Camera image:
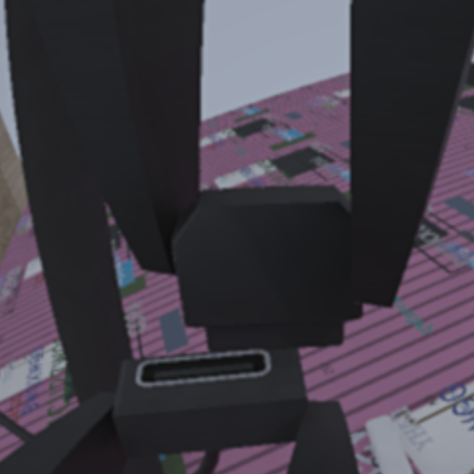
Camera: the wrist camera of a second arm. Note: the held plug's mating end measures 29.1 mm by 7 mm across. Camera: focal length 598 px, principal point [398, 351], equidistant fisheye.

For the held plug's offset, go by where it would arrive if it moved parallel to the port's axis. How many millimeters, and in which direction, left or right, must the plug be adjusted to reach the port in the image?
16.9 mm, left
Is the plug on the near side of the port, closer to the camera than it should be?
Yes
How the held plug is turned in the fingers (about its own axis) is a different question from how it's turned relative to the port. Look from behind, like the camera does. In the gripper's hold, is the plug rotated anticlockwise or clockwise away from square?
It's rotated anticlockwise by 20 degrees.
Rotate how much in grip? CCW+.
-20°
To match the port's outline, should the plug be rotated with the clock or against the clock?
against
